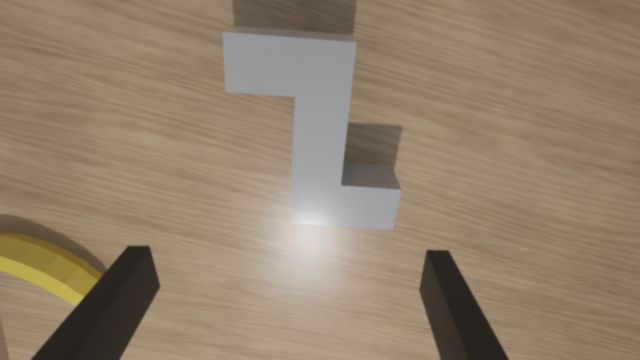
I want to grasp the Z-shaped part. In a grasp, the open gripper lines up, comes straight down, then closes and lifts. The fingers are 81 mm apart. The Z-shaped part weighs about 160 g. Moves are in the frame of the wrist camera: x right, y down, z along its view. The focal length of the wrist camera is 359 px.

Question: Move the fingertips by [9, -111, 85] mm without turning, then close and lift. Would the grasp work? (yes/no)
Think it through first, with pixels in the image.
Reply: Open fingertips: [243, 24] and [393, 26]
Their height above the table: 9 mm
Way in: a finger hits the Z-shaped part at [234, 46].
Answer: no
